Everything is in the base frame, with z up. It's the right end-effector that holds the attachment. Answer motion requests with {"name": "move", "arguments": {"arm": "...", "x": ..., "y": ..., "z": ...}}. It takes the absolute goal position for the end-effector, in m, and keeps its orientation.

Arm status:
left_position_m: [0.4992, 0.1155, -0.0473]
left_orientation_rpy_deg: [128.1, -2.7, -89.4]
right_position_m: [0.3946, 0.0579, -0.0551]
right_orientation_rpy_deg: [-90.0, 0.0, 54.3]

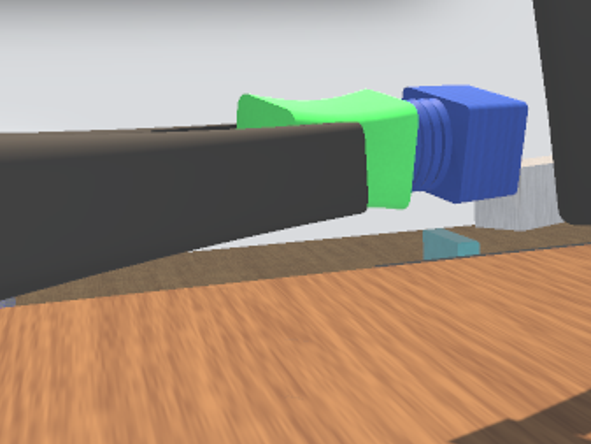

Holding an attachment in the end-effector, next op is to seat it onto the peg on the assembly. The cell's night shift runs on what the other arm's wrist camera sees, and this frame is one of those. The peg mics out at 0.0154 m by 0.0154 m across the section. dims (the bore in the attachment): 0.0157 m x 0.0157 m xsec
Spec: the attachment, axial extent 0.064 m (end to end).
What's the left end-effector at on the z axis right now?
-0.0473 m
